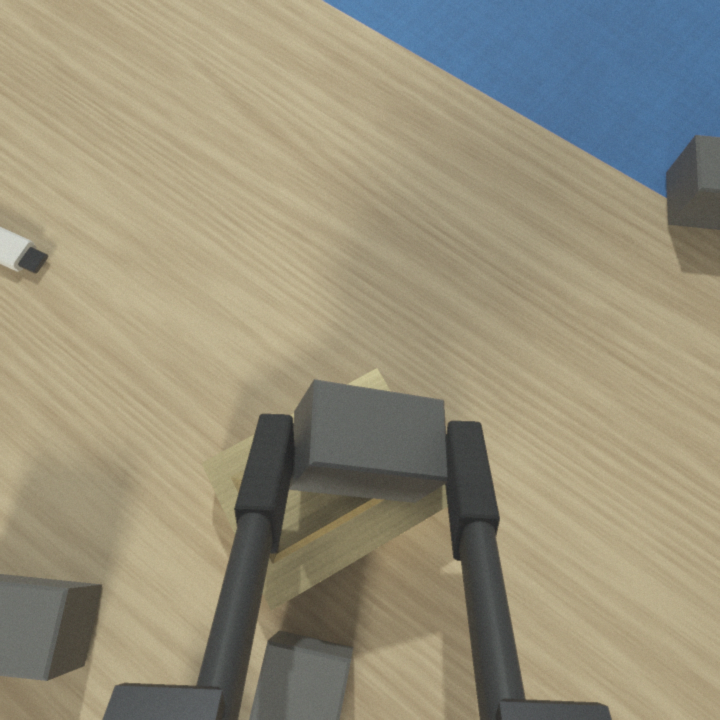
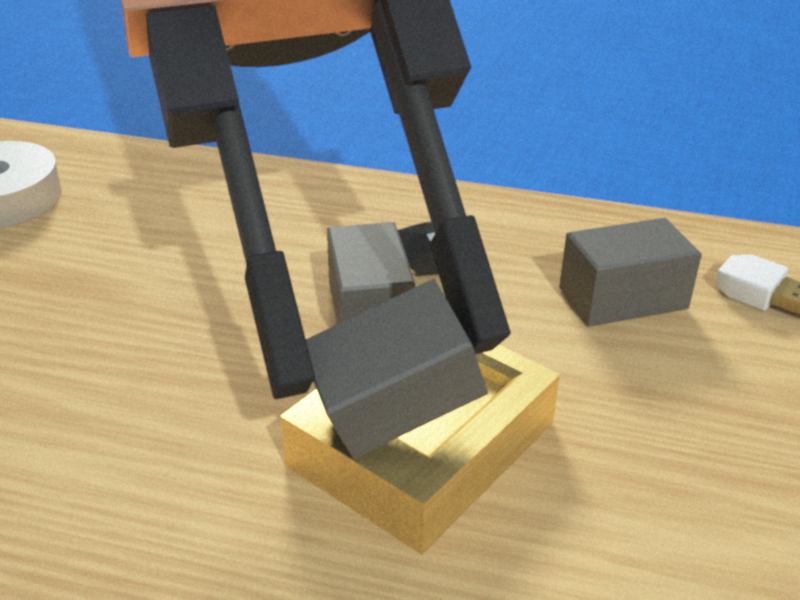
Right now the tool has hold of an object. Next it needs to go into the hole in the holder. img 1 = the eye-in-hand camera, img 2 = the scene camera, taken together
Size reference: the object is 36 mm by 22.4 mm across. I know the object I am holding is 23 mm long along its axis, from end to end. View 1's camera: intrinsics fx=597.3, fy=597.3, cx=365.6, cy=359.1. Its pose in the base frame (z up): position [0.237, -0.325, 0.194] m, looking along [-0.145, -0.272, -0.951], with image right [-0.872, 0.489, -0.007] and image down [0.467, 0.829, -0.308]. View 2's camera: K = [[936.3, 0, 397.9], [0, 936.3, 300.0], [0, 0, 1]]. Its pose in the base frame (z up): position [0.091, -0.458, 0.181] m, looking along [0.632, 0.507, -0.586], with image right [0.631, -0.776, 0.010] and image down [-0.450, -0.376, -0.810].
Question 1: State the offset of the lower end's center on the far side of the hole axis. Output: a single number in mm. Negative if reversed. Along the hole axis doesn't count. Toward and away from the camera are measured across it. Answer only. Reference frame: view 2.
-10.4
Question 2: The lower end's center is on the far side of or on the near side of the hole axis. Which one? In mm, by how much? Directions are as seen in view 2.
10.4 mm to the near side
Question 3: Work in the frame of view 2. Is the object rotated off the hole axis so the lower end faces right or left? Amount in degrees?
14° right
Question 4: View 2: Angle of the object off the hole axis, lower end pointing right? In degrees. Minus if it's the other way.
14
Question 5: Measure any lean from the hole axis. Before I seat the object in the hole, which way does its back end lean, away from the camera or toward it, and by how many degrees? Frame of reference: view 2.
Toward the camera, by 17 degrees.
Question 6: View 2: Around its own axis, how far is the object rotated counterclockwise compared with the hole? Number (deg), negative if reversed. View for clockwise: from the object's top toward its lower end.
-31
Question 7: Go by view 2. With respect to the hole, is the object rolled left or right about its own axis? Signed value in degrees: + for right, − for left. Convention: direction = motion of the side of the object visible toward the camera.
-31
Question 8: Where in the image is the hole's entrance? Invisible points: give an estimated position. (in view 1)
[314, 483]
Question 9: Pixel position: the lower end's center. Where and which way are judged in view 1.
[353, 457]
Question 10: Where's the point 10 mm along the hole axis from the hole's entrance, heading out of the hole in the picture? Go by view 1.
[311, 479]
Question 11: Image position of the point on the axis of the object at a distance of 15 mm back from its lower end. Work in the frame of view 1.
[371, 439]
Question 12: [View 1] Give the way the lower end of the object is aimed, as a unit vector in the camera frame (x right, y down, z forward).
[-0.33, 0.45, 0.83]
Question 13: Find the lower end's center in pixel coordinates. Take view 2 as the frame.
[405, 393]
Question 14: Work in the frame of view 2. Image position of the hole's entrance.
[436, 390]
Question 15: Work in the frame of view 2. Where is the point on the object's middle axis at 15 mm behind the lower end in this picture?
[390, 360]
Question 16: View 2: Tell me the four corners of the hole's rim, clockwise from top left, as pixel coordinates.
[355, 407], [442, 338], [513, 373], [428, 449]
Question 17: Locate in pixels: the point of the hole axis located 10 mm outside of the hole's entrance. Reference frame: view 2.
[437, 360]
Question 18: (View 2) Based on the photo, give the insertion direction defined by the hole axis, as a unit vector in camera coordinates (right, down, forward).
[-0.01, 0.81, 0.59]
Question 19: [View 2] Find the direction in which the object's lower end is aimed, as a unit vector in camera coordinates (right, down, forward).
[0.24, 0.59, 0.77]
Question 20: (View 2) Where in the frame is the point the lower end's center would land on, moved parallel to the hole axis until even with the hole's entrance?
[404, 416]
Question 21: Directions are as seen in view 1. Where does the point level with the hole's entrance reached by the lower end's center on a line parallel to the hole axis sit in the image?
[354, 461]
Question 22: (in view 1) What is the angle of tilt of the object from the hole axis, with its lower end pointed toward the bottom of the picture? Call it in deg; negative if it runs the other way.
10
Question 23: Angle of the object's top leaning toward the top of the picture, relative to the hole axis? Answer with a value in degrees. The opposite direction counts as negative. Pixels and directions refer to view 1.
10
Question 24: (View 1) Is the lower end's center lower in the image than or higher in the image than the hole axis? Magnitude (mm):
6.3 mm higher
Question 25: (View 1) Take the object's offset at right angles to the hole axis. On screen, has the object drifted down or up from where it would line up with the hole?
Up
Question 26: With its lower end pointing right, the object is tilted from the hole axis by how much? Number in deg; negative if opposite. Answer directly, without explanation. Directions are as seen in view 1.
-20
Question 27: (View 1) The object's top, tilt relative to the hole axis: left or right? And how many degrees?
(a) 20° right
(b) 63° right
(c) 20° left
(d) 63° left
a
